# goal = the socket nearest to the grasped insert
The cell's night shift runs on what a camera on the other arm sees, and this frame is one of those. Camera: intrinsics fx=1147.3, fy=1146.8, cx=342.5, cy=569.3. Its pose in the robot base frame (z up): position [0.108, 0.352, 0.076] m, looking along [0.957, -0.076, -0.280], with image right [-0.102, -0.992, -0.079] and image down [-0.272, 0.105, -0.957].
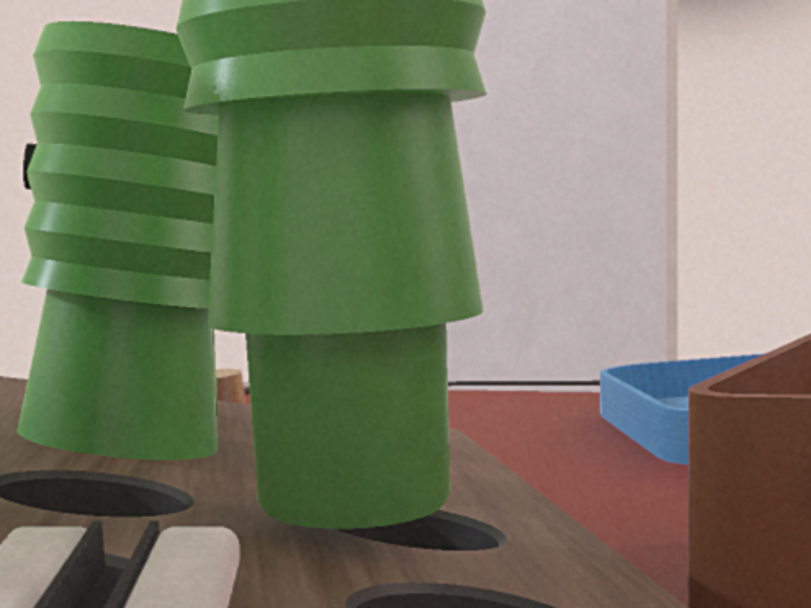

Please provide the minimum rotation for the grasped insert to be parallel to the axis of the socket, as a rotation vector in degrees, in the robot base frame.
[10, 2, 0]
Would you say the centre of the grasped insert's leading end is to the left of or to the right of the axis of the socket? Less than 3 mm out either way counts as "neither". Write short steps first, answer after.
Tip at (354, 502), socket at (409, 524)
Gap along the axis ≈ 4.4 mm
Pushed straight in, it lands at (349, 536)
Its miss has a component of 57.5 px to the left
Scale that way ≈ 7.47 px/mm
Offset = 57.5 / 7.47 = 7.7 mm
Answer: left
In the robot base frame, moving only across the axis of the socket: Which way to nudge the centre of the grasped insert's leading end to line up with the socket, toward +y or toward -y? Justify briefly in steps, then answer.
Move to the right ≈ 7.7 mm, along [-0.17, -0.97, -0.20]
Move further from the camera ≈ 12.0 mm, along [0.99, -0.16, -0.03]
y: 7.7 × -0.97 + 12.0 × -0.16 = -9.4 mm
Answer: -y
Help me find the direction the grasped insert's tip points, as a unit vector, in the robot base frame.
[0.04, 0.03, -1.00]
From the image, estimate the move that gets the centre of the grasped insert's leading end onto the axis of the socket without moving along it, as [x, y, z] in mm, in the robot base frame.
[10.6, -9.4, -2.0]
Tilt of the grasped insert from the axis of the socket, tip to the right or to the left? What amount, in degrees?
right, 10 degrees
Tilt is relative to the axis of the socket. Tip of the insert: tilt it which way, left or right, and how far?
10° to the left
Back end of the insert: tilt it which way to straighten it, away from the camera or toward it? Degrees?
Away from the camera, 4°
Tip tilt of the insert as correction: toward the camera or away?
As correction, the tip should be tilted 4° toward the camera.
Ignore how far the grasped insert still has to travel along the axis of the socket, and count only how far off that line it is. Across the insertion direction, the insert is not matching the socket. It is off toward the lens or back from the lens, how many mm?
Toward the lens, 12.0 mm.
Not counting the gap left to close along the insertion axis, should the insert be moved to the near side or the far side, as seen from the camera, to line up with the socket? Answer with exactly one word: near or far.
far
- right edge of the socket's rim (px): (499, 536)
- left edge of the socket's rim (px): (320, 511)
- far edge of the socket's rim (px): (410, 506)
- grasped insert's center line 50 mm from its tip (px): (333, 80)
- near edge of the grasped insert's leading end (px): (349, 528)
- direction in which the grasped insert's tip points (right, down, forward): [0.05, 0.95, 0.32]
